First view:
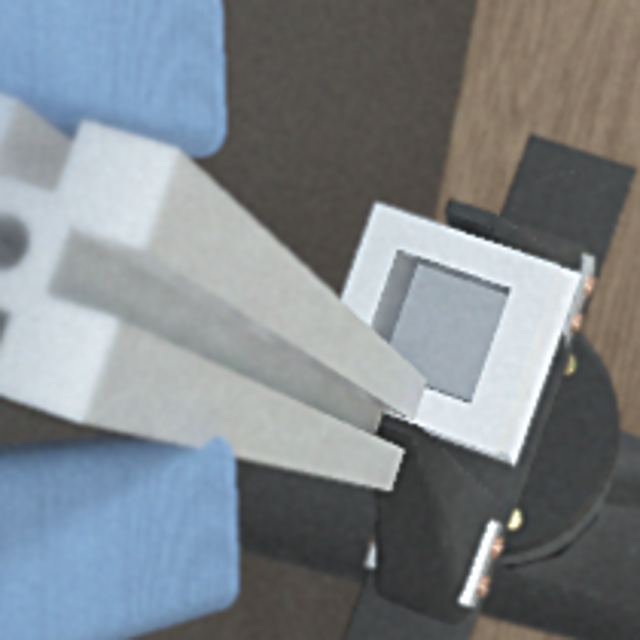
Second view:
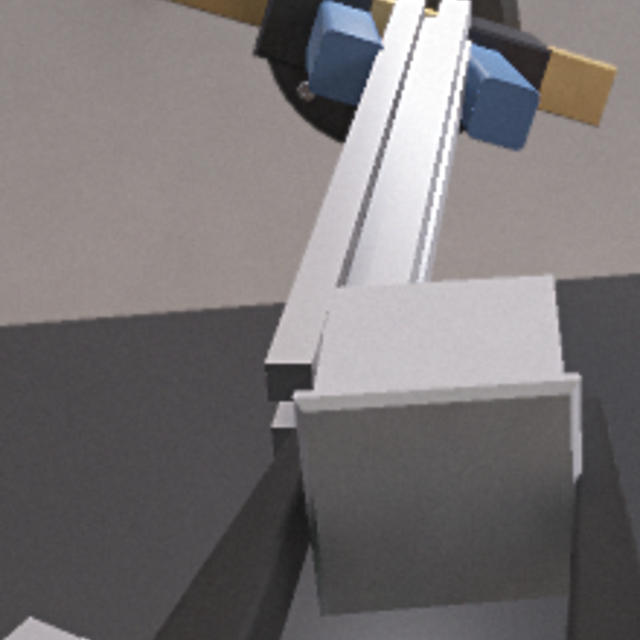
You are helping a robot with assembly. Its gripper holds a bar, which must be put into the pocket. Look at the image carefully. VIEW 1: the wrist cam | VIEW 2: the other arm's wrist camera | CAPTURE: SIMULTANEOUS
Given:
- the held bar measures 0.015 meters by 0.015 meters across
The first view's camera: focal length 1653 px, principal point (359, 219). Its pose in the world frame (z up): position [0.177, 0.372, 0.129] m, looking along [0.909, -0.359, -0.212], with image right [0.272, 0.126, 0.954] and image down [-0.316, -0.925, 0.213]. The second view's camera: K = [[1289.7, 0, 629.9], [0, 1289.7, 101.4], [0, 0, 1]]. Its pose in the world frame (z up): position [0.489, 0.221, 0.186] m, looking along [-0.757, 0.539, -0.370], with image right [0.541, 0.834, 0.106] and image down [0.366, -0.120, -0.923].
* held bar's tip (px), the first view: (354, 417)
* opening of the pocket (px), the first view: (433, 325)
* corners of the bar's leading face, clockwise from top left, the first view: (319, 344), (427, 380), (391, 491), (282, 453)
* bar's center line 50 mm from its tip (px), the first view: (284, 381)
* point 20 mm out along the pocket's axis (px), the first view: (412, 314)
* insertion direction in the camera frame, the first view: [0.17, 0.13, 0.98]
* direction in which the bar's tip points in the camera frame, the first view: [0.14, 0.19, 0.97]
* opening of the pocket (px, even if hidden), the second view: (450, 372)
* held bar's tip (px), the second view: (331, 415)
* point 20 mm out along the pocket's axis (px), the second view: (452, 285)
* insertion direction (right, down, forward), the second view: [0.11, 0.40, -0.91]
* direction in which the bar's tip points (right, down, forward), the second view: [0.04, 0.41, -0.91]
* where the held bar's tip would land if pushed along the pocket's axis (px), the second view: (331, 418)
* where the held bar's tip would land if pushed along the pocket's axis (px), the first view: (355, 417)

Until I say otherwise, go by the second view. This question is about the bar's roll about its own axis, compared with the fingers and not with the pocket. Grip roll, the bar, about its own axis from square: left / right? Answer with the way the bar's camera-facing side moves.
left

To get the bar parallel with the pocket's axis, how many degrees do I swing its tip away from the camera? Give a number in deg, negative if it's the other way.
-1

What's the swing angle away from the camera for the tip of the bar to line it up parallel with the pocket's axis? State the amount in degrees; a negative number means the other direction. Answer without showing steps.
-1

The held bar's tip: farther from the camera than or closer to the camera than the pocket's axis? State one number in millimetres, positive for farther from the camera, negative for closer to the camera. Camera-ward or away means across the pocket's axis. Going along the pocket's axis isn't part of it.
7.8

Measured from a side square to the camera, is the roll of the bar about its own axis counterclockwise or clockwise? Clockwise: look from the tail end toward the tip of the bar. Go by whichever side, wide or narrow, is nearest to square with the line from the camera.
clockwise

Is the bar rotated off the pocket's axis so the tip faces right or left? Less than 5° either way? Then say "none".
none

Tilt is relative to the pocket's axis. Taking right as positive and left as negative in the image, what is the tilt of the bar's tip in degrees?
-4°

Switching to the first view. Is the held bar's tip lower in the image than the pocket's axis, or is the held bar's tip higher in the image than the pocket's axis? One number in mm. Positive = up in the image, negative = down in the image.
-11.8

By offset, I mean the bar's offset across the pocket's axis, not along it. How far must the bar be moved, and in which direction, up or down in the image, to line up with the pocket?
11.8 mm up

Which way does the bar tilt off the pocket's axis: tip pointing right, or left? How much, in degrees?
left, 2°

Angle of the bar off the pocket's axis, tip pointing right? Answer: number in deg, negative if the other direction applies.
-2

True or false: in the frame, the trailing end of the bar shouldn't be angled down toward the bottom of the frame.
False

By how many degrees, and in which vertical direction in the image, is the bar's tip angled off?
3° down
